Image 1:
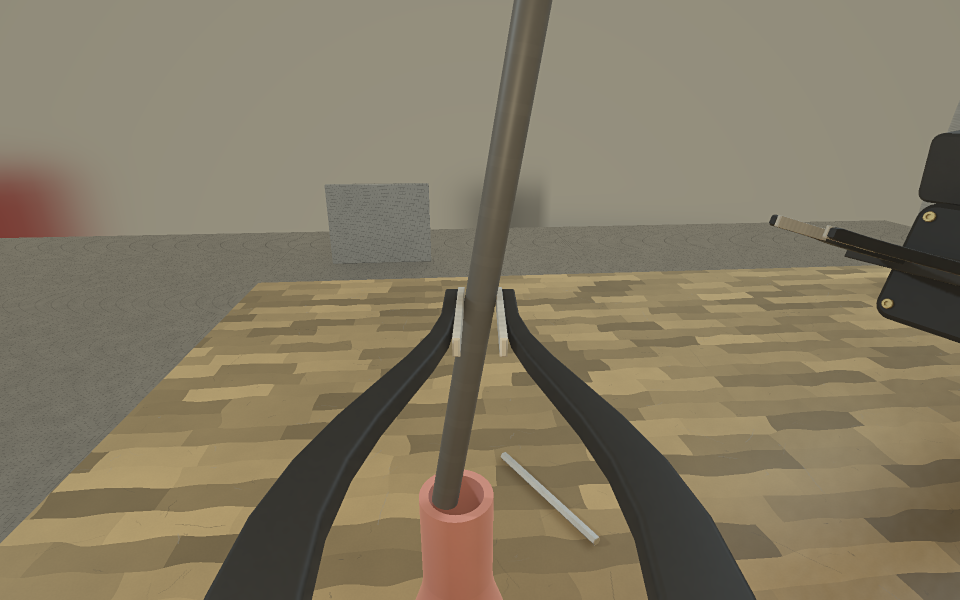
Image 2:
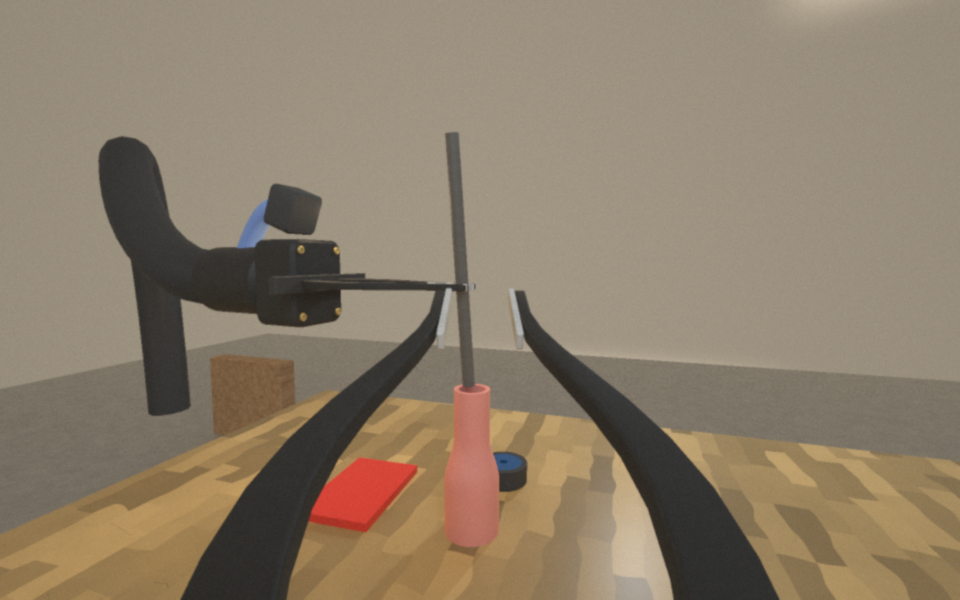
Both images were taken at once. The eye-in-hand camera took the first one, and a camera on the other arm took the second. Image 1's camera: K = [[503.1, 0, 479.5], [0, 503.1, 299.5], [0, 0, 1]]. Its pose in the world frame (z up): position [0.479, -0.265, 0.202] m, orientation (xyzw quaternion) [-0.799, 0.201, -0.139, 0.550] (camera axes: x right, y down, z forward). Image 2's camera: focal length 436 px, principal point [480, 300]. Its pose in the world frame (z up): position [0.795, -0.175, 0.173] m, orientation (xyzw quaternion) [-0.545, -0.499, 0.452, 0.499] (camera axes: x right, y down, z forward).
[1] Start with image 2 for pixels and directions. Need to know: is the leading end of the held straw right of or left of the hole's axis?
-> Left
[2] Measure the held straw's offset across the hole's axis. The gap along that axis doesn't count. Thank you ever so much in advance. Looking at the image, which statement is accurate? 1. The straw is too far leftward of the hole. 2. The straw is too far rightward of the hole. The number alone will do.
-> 1
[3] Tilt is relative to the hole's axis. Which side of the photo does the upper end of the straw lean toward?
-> The left.
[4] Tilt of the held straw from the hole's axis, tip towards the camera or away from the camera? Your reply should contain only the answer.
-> Away
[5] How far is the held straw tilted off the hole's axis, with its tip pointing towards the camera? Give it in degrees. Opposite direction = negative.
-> -9
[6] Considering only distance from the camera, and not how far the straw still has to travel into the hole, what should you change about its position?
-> Move it closer to the camera
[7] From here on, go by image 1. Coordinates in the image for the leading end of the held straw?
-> [444, 499]
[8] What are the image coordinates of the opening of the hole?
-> [456, 494]
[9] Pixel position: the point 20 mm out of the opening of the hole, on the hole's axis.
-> [455, 438]
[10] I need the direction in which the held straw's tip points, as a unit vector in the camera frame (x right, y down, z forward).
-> [-0.16, 0.92, 0.35]
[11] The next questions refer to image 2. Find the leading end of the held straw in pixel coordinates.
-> [468, 385]
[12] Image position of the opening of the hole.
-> [472, 388]
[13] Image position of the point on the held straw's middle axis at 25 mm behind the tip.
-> [466, 347]
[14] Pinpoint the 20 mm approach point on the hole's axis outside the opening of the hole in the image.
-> [472, 357]
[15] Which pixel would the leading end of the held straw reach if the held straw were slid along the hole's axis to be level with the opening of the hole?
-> [468, 386]
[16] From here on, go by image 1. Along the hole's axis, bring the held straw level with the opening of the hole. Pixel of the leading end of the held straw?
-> [445, 503]
